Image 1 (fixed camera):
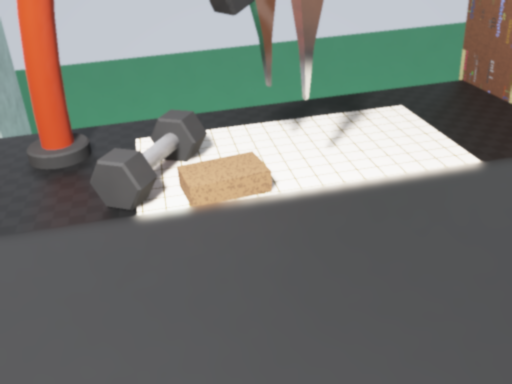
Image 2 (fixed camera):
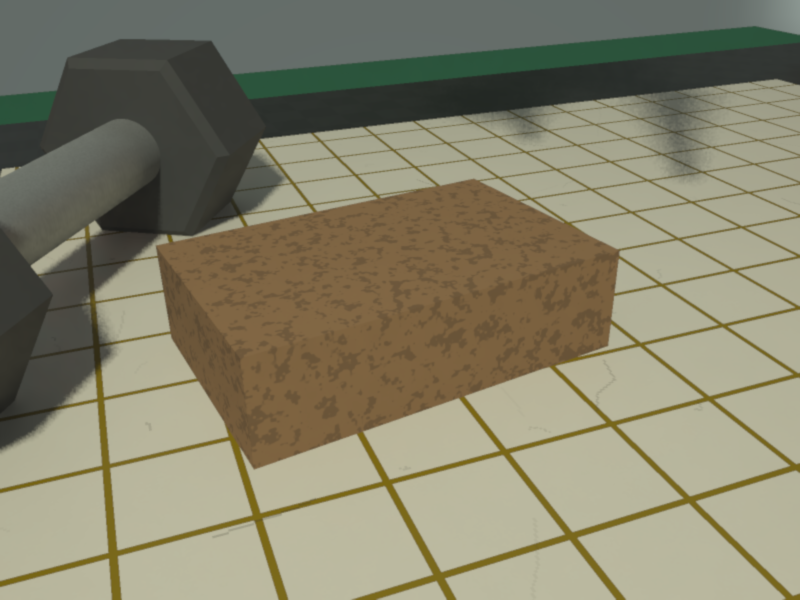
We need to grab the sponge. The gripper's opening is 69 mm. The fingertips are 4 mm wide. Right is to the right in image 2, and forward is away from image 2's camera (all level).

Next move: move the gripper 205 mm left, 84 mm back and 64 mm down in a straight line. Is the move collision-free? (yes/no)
no
